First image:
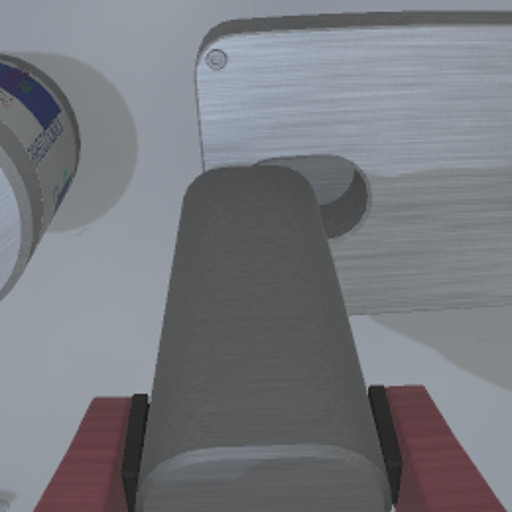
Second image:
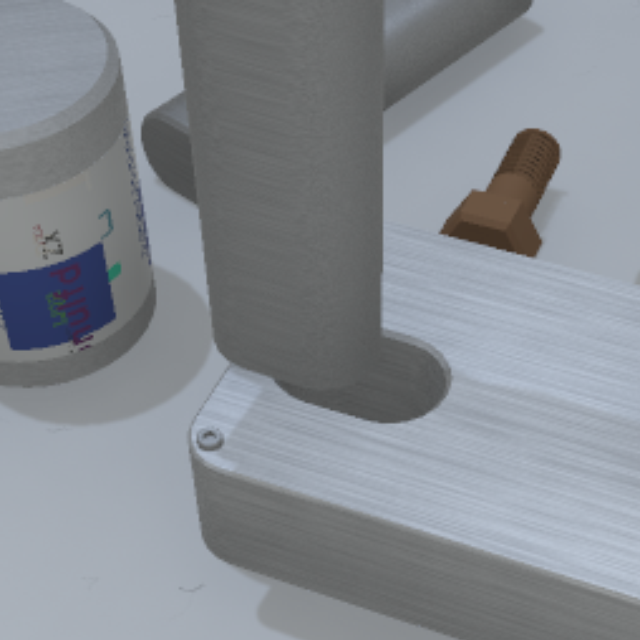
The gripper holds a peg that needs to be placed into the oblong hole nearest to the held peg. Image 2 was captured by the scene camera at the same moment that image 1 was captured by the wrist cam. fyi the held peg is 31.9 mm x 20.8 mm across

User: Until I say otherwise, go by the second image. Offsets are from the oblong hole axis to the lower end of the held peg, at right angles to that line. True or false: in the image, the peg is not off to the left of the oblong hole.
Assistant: False

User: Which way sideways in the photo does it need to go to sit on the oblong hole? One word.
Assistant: right

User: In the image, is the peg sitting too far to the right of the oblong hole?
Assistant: No

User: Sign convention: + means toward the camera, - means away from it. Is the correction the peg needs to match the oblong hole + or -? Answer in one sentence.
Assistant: The correction is +.

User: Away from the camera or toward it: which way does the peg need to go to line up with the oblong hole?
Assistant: toward

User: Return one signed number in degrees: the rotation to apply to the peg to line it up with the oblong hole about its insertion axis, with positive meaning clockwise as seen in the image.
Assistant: -1.8
